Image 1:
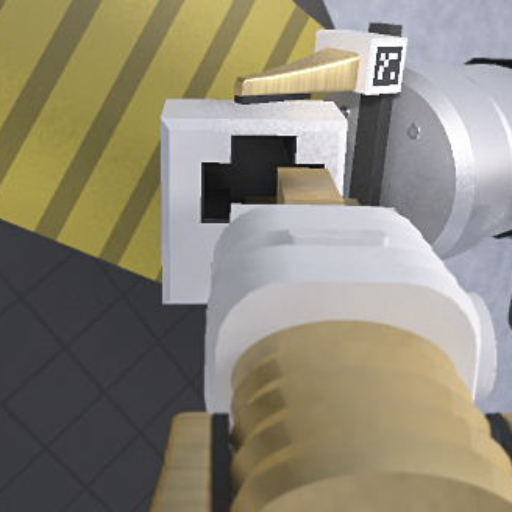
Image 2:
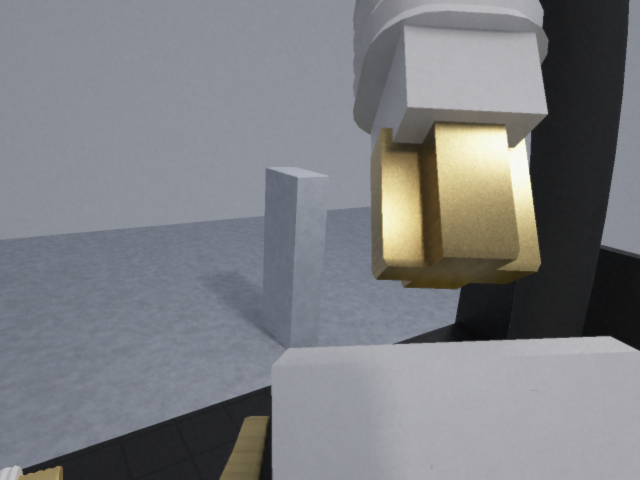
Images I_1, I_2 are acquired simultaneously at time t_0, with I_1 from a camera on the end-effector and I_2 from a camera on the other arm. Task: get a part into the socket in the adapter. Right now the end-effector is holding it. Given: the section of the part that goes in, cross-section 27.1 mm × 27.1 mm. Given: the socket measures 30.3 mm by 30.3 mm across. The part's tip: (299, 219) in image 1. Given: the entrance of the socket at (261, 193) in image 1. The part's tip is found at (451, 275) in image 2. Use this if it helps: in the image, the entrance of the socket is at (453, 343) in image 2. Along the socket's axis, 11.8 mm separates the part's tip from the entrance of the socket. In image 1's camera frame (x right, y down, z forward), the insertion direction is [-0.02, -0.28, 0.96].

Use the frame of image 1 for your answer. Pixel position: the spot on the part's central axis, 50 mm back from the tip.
(326, 318)
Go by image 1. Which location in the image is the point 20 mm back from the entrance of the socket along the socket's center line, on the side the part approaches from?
(268, 224)
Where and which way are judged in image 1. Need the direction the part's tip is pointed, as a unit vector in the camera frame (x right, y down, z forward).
[0.01, -0.22, 0.98]
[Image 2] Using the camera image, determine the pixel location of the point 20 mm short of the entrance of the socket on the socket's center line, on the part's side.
(442, 243)
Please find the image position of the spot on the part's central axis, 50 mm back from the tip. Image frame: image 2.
(435, 49)
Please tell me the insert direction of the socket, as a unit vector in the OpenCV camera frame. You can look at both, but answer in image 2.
[0.04, 0.97, -0.26]
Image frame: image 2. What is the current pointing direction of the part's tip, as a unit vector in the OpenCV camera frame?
[-0.02, 0.96, -0.29]
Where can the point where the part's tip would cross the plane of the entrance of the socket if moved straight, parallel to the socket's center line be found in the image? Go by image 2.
(459, 342)
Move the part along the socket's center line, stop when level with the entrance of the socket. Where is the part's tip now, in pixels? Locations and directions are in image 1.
(293, 201)
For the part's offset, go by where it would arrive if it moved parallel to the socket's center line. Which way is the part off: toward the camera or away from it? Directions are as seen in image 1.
Away from the camera, 4.4 mm.
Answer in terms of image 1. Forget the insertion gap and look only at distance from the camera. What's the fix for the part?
Move it toward the camera.
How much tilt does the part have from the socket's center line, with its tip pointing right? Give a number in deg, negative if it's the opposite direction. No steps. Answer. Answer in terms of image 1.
1
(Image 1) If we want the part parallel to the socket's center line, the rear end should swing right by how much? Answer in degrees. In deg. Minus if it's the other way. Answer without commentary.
1
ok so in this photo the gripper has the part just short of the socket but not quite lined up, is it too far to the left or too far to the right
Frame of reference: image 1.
too far to the right
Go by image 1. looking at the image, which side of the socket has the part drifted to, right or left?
right
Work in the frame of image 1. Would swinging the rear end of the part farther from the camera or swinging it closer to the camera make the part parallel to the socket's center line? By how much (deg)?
farther, 4°
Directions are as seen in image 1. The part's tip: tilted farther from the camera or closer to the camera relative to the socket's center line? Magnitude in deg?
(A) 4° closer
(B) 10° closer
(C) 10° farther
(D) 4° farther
D
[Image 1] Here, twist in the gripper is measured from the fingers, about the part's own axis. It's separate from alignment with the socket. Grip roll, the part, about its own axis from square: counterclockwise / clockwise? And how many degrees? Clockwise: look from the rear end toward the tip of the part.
0°
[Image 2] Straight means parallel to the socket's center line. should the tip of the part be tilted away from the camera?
yes
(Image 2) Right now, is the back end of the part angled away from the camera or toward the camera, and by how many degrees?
Away from the camera, 3 degrees
